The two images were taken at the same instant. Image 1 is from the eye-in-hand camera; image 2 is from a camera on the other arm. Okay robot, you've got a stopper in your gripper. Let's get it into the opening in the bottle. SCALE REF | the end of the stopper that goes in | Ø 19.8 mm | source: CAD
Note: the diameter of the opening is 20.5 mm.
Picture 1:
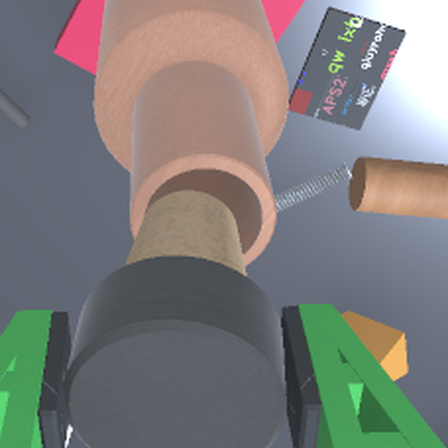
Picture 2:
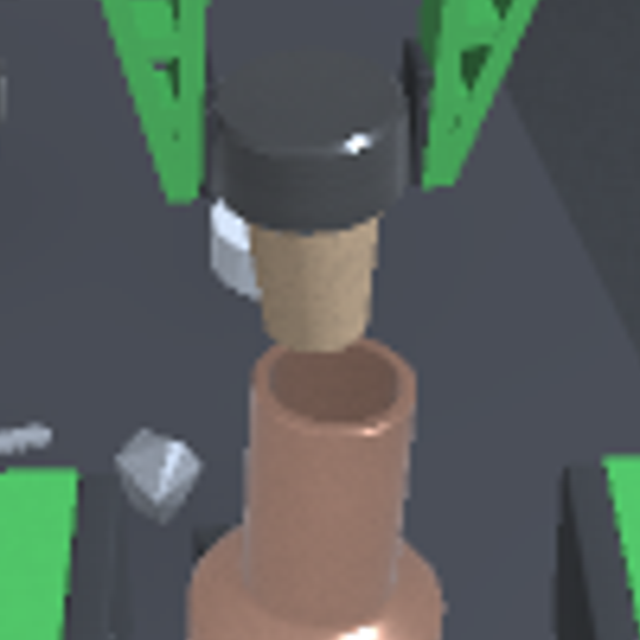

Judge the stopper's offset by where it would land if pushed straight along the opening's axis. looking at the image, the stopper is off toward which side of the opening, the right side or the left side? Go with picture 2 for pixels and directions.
the left side
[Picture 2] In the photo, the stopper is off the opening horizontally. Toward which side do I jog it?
The right side
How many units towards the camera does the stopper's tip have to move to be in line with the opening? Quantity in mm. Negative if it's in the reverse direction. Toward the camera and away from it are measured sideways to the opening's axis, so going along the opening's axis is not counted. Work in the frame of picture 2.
2.9
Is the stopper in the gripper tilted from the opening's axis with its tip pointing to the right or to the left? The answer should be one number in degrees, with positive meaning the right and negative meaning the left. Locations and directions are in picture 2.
5.1
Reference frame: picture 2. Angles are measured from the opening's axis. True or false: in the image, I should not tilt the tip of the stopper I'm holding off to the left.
False
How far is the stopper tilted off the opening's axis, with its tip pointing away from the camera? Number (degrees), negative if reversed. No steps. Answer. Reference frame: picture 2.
1.4
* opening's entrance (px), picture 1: [203, 221]
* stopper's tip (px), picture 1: [189, 232]
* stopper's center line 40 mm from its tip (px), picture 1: [173, 412]
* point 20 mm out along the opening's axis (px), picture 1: [210, 291]
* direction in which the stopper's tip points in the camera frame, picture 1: [0.07, -0.59, 0.80]
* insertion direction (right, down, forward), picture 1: [-0.02, -0.59, 0.81]
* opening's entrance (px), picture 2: [334, 381]
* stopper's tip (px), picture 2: [315, 321]
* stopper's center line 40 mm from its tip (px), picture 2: [307, 97]
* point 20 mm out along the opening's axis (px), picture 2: [343, 275]
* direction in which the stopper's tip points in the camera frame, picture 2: [0.03, 0.77, 0.64]
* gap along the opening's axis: 9.0 mm
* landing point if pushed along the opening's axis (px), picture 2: [312, 367]
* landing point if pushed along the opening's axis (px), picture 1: [187, 203]
